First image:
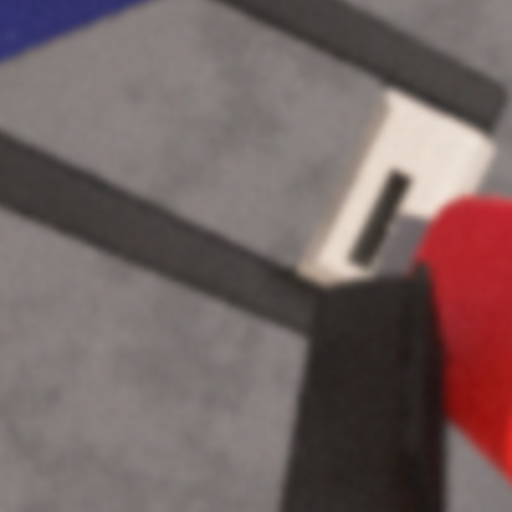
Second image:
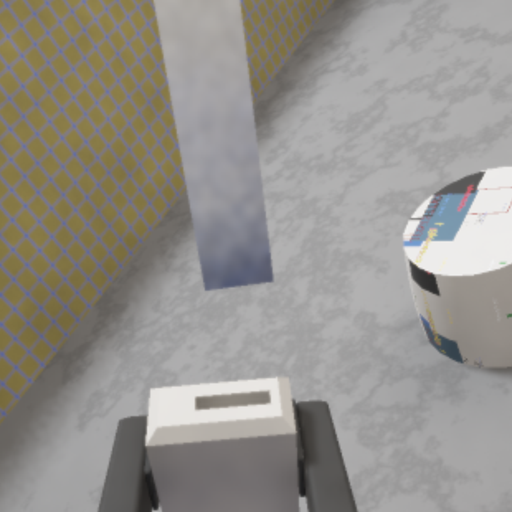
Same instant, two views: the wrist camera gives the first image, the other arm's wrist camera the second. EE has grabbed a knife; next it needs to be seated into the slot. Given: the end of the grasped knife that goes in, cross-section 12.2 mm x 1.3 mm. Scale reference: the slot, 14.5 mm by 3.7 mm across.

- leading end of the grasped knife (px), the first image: (381, 256)
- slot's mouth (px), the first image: (379, 219)
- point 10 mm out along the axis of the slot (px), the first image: (373, 219)
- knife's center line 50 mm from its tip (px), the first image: (425, 277)
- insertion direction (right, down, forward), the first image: [-0.01, 0.10, 0.99]
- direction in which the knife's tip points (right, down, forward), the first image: [-0.19, 0.06, 0.98]
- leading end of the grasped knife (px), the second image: (239, 285)
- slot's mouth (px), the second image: (232, 400)
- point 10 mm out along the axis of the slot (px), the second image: (228, 361)
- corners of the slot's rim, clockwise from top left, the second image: (195, 396), (269, 390), (271, 403), (195, 410)
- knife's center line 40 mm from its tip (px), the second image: (203, 42)
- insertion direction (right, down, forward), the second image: [0.06, 0.78, 0.63]
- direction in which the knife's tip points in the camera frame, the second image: [0.12, 0.87, 0.48]
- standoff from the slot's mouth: 24 mm
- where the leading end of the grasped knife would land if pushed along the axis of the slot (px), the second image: (249, 383)
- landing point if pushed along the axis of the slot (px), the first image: (397, 255)
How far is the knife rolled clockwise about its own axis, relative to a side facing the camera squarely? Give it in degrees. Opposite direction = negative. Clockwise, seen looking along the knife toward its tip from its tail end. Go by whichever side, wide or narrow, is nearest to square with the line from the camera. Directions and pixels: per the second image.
1.6
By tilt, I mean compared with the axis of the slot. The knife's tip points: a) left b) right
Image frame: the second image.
b
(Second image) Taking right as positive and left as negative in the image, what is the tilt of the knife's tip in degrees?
2.3°
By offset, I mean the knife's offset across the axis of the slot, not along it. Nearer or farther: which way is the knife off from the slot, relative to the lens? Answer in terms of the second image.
Farther
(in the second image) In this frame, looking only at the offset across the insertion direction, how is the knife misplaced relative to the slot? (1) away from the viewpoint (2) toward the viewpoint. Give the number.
1
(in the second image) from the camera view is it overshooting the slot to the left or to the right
to the right
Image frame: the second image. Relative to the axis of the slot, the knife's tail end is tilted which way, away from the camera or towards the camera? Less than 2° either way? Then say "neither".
away
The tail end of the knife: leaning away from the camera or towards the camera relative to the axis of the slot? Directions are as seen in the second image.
away
